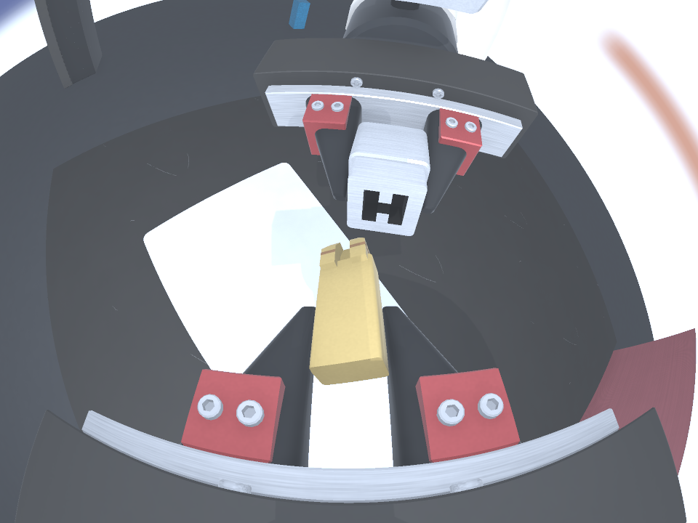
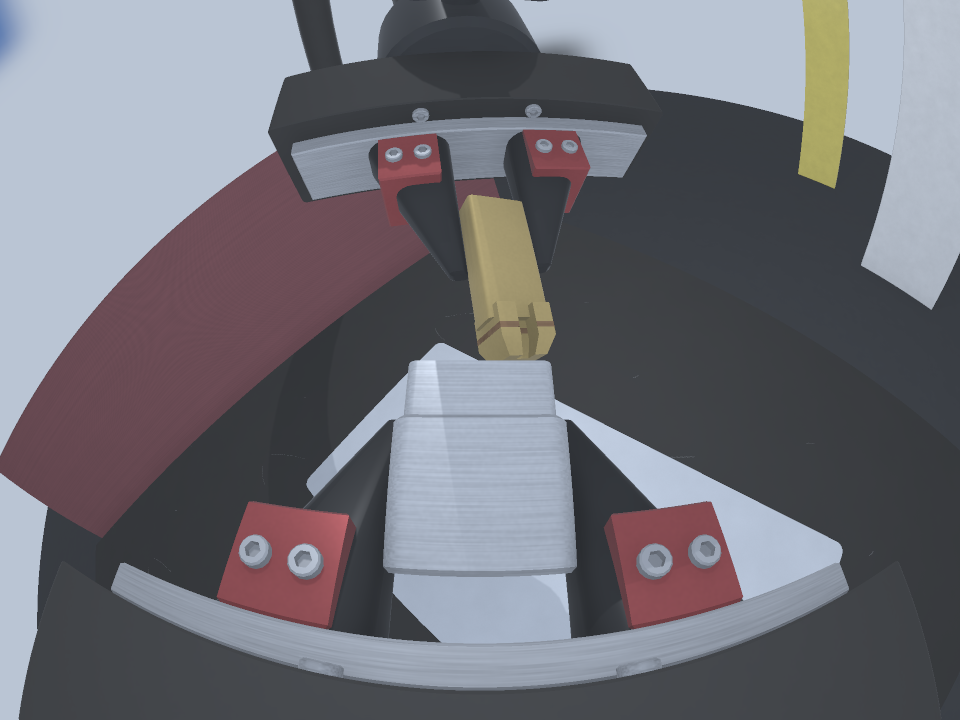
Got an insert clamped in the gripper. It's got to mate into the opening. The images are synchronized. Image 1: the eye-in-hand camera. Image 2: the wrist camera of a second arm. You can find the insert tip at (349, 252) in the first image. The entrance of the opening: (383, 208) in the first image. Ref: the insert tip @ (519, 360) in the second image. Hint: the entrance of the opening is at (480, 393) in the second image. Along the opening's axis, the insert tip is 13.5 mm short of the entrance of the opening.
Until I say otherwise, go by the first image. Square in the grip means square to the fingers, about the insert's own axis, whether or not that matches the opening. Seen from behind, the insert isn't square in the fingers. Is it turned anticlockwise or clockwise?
anticlockwise
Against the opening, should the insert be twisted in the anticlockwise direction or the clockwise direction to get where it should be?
clockwise
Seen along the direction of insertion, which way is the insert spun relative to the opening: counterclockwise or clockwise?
It's spun counterclockwise.
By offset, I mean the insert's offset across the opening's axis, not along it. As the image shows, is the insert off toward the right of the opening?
No
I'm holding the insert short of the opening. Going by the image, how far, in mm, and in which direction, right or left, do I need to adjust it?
9.2 mm, right
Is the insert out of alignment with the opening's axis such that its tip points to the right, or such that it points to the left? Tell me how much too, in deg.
Left, 8°
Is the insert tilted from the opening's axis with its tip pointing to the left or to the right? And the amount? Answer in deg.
Left, 8°
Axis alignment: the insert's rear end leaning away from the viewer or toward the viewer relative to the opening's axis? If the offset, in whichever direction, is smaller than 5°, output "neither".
Toward
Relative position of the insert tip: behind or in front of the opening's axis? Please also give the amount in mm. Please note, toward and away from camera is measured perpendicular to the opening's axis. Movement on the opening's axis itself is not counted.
Behind, 10.0 mm
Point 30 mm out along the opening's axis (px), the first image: (374, 285)
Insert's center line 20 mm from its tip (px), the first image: (349, 295)
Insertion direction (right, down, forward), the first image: [0.16, -0.82, 0.54]
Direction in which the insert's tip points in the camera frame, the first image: [0.00, -0.63, 0.78]
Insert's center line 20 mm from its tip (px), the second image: (505, 285)
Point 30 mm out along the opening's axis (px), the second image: (480, 282)
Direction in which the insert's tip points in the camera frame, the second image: [0.15, 0.96, -0.23]
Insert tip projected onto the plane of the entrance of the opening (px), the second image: (522, 412)
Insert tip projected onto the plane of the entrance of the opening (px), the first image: (355, 223)
